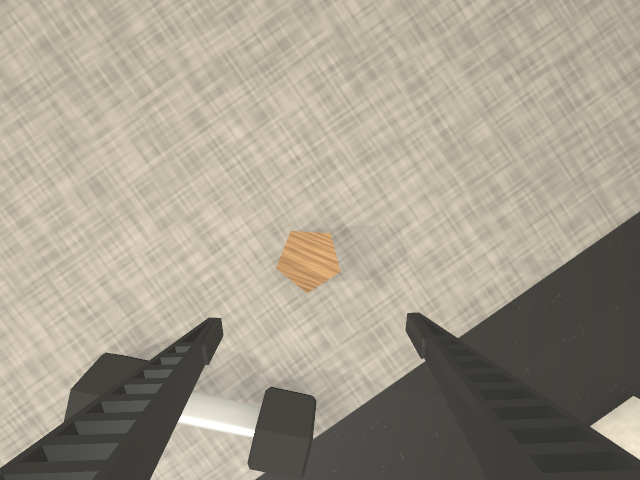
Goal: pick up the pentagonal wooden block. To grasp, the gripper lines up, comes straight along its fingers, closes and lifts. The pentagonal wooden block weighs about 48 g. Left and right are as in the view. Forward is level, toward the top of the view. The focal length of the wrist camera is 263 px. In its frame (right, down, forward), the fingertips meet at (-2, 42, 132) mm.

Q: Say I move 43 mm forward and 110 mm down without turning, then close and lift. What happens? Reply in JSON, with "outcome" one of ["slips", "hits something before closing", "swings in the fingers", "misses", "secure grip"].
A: {"outcome": "secure grip"}

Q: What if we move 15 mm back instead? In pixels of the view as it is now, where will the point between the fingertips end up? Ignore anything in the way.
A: (315, 353)

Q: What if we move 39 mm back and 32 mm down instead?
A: (314, 367)

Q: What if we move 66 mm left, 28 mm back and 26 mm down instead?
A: (204, 356)

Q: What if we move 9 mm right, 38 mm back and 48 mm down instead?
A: (327, 355)
